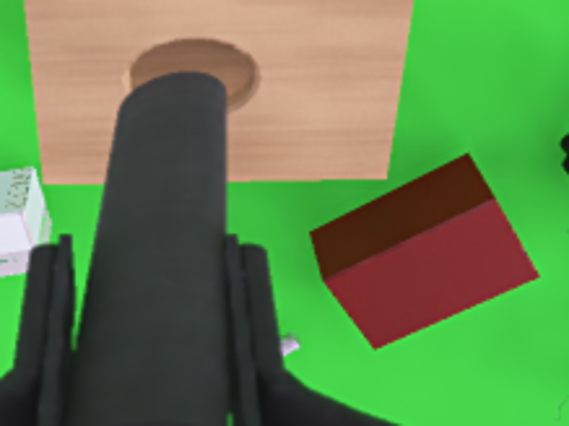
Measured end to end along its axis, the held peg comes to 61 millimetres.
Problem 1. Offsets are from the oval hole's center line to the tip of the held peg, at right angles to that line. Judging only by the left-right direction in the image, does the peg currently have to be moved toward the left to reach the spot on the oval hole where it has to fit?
No
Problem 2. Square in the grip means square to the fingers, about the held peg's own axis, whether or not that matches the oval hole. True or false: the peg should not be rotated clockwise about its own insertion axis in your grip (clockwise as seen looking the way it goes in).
False
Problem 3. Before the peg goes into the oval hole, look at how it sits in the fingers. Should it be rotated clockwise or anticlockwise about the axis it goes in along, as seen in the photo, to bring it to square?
It should be rotated clockwise.
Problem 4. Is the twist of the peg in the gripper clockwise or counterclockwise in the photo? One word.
counterclockwise
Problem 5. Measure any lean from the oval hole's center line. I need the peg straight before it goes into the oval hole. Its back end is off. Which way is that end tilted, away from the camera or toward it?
Away from the camera.
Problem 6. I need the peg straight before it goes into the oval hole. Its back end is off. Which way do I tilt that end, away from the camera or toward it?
Toward the camera.
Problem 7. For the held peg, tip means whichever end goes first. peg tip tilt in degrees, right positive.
5
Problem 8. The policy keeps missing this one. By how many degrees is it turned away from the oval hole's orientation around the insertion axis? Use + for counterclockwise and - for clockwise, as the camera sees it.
26°
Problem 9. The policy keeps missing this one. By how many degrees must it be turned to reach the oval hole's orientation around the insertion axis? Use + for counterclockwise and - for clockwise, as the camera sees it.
-26°
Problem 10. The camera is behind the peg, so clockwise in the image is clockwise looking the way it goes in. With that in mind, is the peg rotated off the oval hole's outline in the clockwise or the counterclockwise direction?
It's rotated off in the counterclockwise direction.
